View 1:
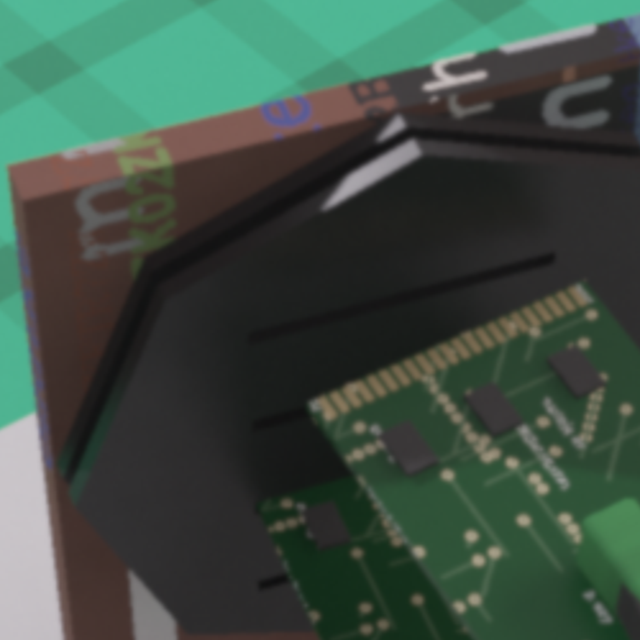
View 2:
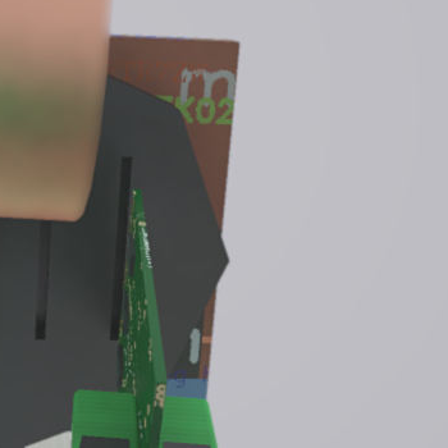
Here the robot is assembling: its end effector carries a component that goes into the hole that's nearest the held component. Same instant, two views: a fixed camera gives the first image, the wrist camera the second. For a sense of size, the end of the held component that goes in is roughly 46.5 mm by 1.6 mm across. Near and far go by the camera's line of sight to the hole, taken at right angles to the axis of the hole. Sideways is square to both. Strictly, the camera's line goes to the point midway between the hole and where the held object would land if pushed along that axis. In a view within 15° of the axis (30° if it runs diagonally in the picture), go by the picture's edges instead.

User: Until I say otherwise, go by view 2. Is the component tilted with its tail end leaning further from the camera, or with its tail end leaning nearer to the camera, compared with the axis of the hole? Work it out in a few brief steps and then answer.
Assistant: Leading end at [128, 279]
30 mm back along its center line: [135, 372]
If it were straight, that would be at [154, 348]
The difference has a component of 17.5 px further from the camera
At about 4.84 px/mm, that's 17.5 / 4.84 = 3.6 mm
Its tail end leans asin(3.6 / 30) = 7° that way, so its leading end points nearer to the camera
Final answer: further
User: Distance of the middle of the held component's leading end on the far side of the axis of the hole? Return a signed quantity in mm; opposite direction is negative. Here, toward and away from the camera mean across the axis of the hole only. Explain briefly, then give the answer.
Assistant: View 2: leading end at [128, 279], hole at [120, 250]
View 1: leading end at [447, 343], hole at [404, 297]
Let g be the gap along the axis, d the offset away from view 2's camera, and s the offset to the right in view 2
s ≈ -0.8 mm
In view 2 it looks 6.5 mm out along the axis: 0.41 g + 0.91 d + 0.01 s = 6.5
In view 1 it looks 8.6 mm out along the axis: 0.76 g - 0.04 d - 0.65 s = 8.6
Solving: g = 10.8 mm, d = 2.3 mm
Final answer: +2.3
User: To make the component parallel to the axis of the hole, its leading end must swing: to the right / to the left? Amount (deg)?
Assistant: left, 10 degrees
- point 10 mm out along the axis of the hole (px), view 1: [430, 344]
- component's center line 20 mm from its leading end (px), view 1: [523, 442]
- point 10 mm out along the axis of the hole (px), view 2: [127, 267]
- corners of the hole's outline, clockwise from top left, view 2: [121, 156], [132, 156], [119, 340], [109, 340]
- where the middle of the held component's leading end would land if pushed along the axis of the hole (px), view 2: [120, 260]
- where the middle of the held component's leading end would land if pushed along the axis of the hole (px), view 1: [420, 292]
